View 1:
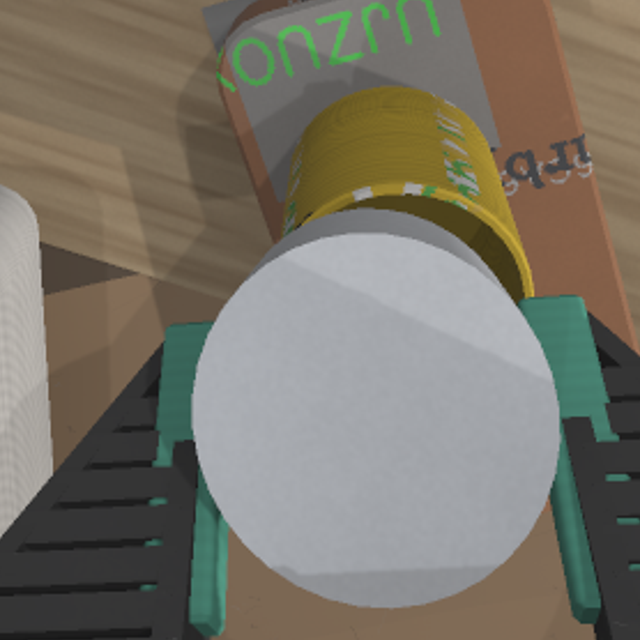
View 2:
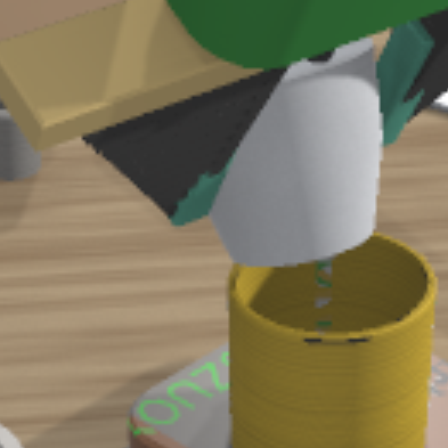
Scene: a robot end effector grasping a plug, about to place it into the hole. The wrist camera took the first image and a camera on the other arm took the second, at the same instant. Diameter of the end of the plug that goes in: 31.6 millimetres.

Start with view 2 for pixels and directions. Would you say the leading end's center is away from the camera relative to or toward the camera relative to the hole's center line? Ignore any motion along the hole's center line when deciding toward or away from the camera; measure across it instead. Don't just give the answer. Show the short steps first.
View 2: leading end at (301, 241), hole at (331, 279)
View 1: leading end at (374, 310), hole at (402, 301)
Let g be the gap along the axis, d the offset away from view 2's camera, and s the offset to the right in view 2
s ≈ -5.1 mm
In view 2 it looks 6.1 mm out along the axis: 0.84 g + 0.54 d + 0.01 s = 6.1
In view 1 it looks 0.9 mm out along the axis: 0.58 g - 0.65 d + 0.49 s = 0.9
Solving: g = 6.8 mm, d = 0.8 mm
=> away
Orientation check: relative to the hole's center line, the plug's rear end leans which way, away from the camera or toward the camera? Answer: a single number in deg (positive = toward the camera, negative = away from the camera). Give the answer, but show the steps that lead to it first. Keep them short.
If it were straight, the plug would be seen about 59° from end-on
It's seen about 74° from end-on
Its rear end leans 74 - 59 = 15° away from the camera, so its leading end points toward the camera
=> -15
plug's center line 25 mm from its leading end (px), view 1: (372, 396)
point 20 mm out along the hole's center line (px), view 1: (412, 413)
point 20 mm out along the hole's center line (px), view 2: (334, 172)
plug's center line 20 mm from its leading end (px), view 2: (279, 123)
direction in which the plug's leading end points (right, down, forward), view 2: [0.22, 0.90, 0.38]
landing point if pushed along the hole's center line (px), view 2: (300, 276)
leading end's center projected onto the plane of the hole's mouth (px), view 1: (373, 278)
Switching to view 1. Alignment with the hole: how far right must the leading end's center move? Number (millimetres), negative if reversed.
3.6
